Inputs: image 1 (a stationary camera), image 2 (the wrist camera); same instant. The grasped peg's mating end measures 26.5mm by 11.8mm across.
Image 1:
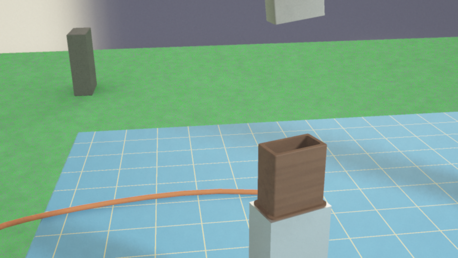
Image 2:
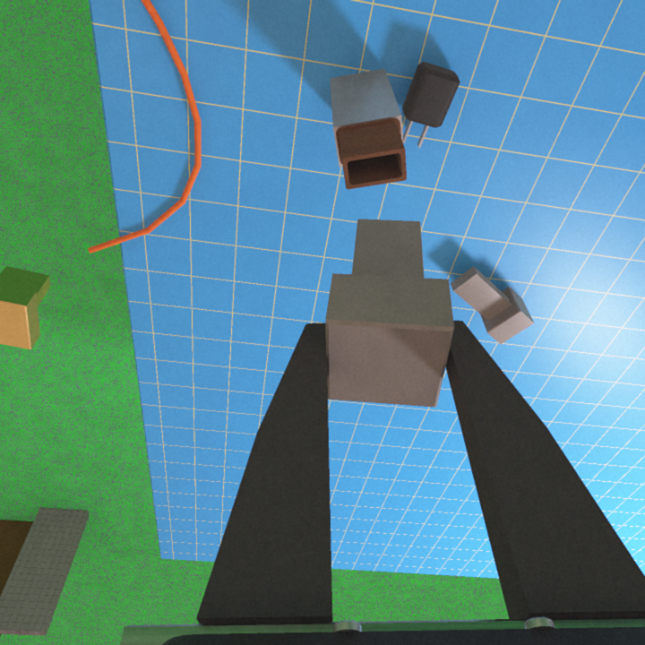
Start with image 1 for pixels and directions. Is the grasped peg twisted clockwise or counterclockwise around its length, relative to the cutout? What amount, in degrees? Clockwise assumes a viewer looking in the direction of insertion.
8 degrees clockwise
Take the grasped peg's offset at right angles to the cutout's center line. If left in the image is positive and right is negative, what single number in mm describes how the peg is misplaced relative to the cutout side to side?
+1.2 mm
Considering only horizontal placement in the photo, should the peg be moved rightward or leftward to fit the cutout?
It should be moved rightward.
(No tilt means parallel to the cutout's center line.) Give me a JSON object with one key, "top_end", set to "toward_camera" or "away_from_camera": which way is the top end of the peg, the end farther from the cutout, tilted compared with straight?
{"top_end": "toward_camera"}
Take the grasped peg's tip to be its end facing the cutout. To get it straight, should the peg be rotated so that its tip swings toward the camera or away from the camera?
Toward the camera
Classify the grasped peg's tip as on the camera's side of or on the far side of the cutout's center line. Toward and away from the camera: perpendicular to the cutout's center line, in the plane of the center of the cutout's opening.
far side
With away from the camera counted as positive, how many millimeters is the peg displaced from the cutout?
1.9 mm
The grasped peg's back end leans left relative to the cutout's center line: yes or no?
yes
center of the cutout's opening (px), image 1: [292, 143]
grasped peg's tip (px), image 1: [295, 17]
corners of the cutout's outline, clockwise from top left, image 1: [263, 144], [307, 135], [321, 143], [276, 153]
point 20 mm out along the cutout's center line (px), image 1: [294, 108]
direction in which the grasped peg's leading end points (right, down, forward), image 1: [0.11, 0.90, 0.42]
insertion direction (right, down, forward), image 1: [0.01, 0.93, 0.37]
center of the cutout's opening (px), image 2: [374, 169]
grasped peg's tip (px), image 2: [388, 232]
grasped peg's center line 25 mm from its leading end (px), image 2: [387, 266]
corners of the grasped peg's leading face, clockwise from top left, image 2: [357, 218], [420, 221], [417, 244], [356, 242]
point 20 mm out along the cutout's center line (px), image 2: [378, 186]
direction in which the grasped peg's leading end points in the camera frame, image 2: [0.11, -0.68, 0.73]
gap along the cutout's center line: 66.7 mm
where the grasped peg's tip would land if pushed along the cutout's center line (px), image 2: [374, 165]
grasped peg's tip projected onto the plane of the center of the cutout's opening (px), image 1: [290, 142]
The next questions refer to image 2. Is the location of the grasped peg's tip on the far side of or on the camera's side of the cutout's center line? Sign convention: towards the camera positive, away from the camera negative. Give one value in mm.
2.3
